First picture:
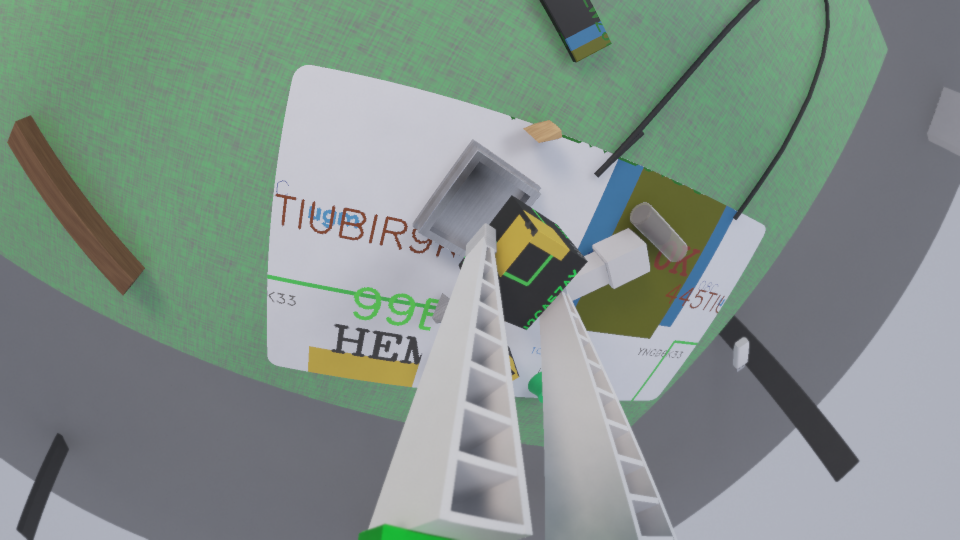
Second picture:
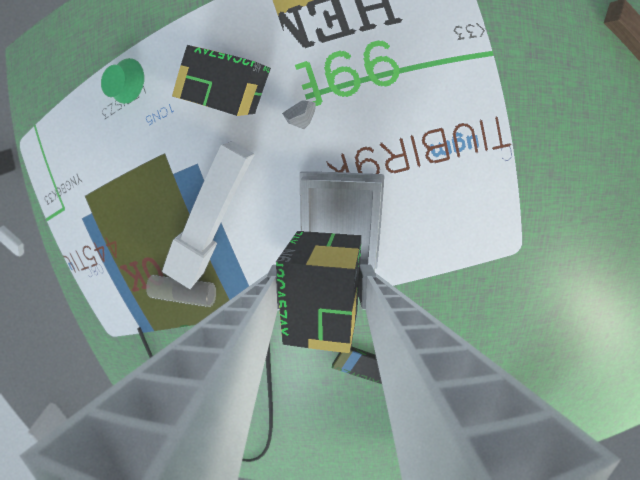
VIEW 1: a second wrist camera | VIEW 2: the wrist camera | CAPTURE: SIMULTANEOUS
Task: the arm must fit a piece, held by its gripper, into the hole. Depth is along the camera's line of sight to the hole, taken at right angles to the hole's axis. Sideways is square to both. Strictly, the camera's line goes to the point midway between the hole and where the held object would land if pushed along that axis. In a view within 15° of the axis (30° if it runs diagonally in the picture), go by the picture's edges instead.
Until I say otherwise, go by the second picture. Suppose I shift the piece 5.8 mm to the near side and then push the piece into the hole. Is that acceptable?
No. Tilt the piece's back end 5 degrees right, pivoting on its leading end. Then make that move, and push it straight in.
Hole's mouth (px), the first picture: x=480, y=213
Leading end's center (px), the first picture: x=508, y=244
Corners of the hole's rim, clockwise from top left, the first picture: x=479, y=161, x=530, y=196, x=480, y=259, x=429, y=230
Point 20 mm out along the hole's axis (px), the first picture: x=486, y=228
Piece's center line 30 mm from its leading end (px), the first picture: x=531, y=283
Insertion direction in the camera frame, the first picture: [-0.18, -0.51, 0.84]
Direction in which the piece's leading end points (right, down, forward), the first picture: [-0.25, -0.55, 0.79]
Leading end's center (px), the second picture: x=328, y=272
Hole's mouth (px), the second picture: x=339, y=228
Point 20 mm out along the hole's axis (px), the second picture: x=337, y=242
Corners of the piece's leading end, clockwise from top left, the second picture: x=297, y=230, x=361, y=235, x=357, y=310, x=300, y=304
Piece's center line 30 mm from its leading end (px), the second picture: x=315, y=309
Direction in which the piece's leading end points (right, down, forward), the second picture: [0.18, -0.39, 0.90]
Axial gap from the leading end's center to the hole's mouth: 43.2 mm
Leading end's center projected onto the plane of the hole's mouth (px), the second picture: x=334, y=236
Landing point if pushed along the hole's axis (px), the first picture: x=490, y=207
